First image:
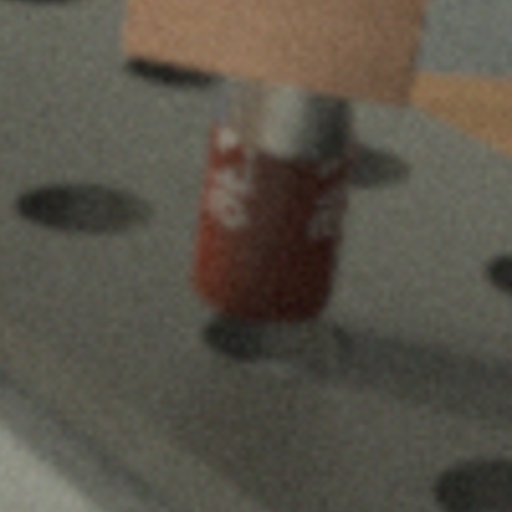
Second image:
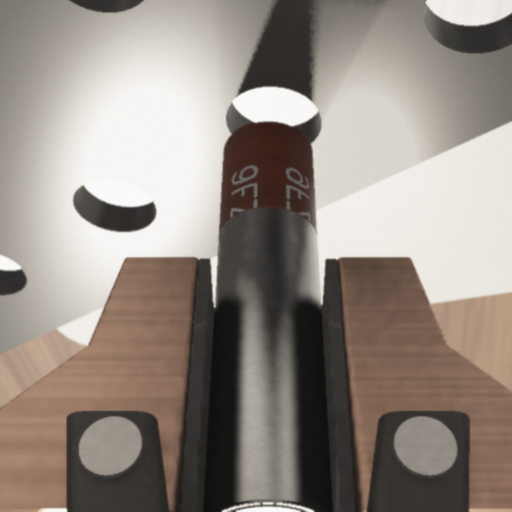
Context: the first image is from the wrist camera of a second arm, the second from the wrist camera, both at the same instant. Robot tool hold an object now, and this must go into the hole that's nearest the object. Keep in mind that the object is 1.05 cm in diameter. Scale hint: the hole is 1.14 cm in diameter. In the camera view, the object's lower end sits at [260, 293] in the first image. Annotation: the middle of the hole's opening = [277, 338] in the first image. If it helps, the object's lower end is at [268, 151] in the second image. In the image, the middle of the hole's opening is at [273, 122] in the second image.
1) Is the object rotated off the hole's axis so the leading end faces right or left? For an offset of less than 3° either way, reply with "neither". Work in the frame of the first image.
left

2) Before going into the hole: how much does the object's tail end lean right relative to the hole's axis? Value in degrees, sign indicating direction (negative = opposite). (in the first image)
+4

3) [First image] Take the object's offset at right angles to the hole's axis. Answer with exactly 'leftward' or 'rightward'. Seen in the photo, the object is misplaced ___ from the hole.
leftward

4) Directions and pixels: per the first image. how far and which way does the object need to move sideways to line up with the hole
1.5 mm right

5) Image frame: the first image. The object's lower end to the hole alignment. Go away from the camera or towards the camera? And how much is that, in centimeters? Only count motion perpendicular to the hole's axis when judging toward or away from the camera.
towards, 0.05 cm

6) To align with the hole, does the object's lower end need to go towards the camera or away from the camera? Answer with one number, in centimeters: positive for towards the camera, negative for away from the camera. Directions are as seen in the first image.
+0.05

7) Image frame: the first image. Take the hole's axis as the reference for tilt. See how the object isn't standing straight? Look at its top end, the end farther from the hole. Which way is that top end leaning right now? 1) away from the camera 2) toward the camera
2

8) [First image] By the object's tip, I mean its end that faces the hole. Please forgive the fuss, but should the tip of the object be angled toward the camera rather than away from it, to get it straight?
Yes
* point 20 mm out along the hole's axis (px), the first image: [298, 80]
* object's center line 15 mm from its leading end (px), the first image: [290, 107]
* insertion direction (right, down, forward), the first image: [-0.13, 0.85, 0.52]
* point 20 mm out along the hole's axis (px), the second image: [259, 263]
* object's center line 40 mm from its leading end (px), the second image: [268, 486]
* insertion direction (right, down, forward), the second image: [0.08, -0.70, 0.71]
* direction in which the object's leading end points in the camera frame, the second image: [0.00, -0.64, 0.77]
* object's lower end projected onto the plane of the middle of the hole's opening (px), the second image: [270, 131]
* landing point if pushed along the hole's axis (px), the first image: [257, 333]

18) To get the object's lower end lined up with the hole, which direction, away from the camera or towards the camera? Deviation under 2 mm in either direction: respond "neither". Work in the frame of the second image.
neither

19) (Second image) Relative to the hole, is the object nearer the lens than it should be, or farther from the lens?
Farther
